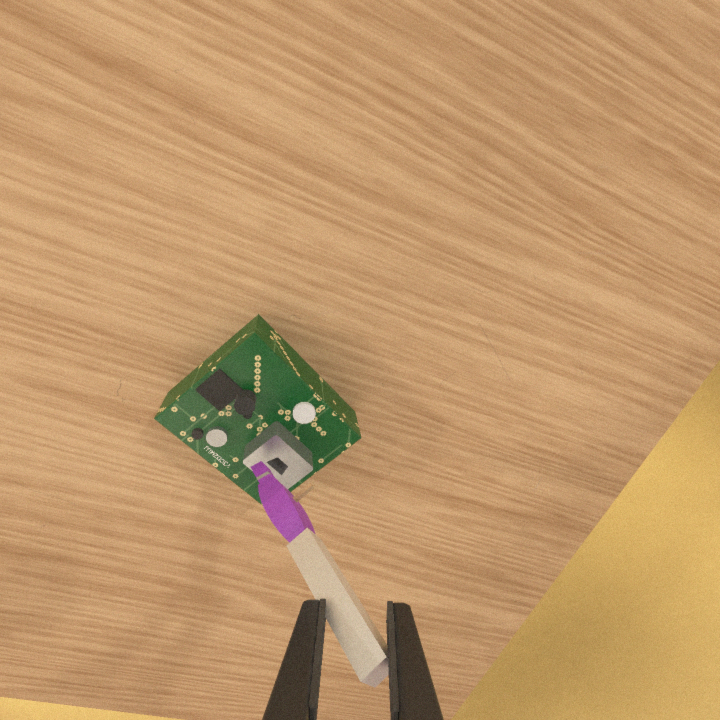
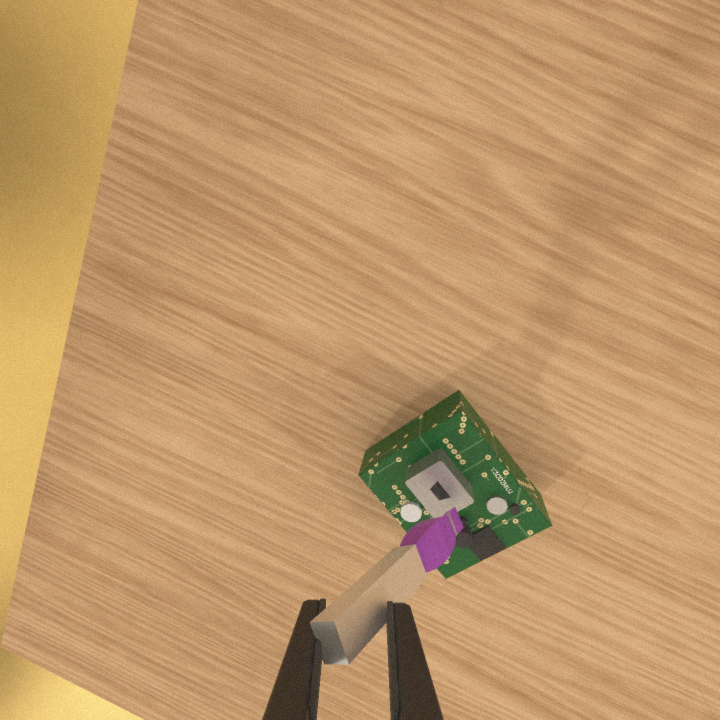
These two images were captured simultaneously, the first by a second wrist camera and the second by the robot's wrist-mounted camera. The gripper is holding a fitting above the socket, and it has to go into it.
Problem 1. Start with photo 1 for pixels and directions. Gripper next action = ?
Tilt the fitting's tail end 25.7° to the left and 6.0° toward the viewer, pivoting on its tip. Twist it 10.1° anticlockwise, as seen from its tail end. Move the fitting 6 mm to the right and 4 mm away from the viewer. Then slide it straight in.
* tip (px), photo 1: [260, 467]
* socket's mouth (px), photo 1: [278, 465]
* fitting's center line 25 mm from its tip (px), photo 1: [294, 526]
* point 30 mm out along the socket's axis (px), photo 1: [275, 531]
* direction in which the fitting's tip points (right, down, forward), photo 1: [-0.52, -0.47, 0.72]
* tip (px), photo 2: [454, 517]
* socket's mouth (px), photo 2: [439, 492]
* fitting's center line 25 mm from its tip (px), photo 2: [420, 552]
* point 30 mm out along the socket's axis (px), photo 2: [439, 553]
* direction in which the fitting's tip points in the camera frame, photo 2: [0.57, -0.10, 0.82]
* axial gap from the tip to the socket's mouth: 7 mm
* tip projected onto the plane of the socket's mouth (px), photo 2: [453, 505]
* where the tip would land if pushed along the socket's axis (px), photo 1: [261, 455]
